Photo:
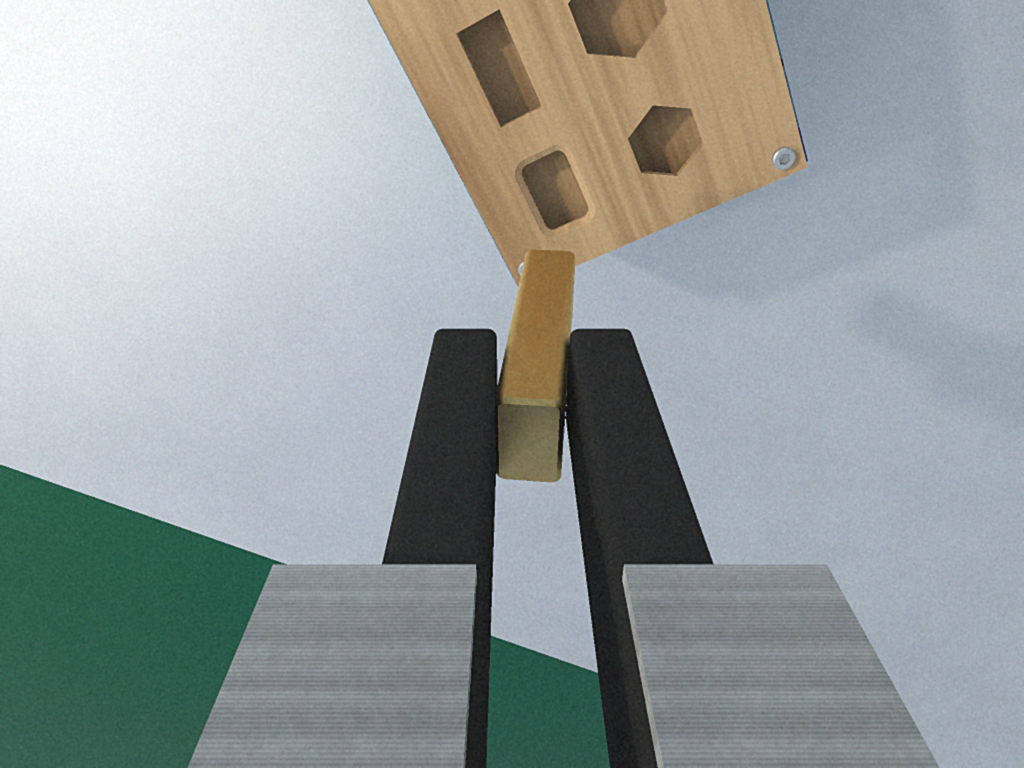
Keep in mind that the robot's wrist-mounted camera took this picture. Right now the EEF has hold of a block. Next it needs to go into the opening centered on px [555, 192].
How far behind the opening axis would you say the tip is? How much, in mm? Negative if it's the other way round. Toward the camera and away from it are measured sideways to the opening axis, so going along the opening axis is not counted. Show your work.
Tip at [549, 284], opening at [555, 192]
Gap along the axis ≈ 35.4 mm
Pushed straight in, it lands at [550, 234]
Its miss has a component of 41.9 px away from the viewer
Scale that way ≈ 3.34 px/mm
Offset = 41.9 / 3.34 = 12.5 mm
Answer: 12.5
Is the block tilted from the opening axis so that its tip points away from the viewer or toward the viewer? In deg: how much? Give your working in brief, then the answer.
Tip at [549, 284]
50 mm back along its center line: [533, 405]
If it were straight, that would be at [548, 394]
The difference has a component of 10.9 px away from the viewer
At about 4.3 px/mm, that's 10.9 / 4.3 = 2.5 mm
Its tail end leans asin(2.5 / 50) = 3° that way, so its tip points toward the viewer
Answer: Toward, 3°
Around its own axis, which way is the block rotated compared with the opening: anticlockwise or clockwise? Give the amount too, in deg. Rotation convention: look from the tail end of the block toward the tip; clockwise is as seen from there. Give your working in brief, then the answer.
Across its tip, its midline runs from [528, 283] to [570, 285]
Matched to the opening, that would run from [530, 292] to [569, 277]
So it's rolled about 26° clockwise
Answer: Clockwise, 26°
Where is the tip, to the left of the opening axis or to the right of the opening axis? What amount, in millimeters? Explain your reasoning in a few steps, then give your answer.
Tip at [549, 284], opening at [555, 192]
Gap along the axis ≈ 35.4 mm
Pushed straight in, it lands at [550, 234]
Its miss has a component of 5.1 px to the left
Scale that way ≈ 3.42 px/mm
Offset = 5.1 / 3.42 = 1.5 mm
Answer: Left, 1.5 mm
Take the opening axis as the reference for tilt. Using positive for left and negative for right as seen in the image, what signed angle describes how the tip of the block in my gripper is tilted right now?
-3°
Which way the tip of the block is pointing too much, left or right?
It points too much to the right.
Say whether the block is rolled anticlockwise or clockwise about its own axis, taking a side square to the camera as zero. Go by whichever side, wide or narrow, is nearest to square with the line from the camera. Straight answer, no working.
Anticlockwise
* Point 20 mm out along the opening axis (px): [555, 215]
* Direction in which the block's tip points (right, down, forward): [0.11, -0.59, 0.80]
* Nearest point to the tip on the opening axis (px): [555, 237]
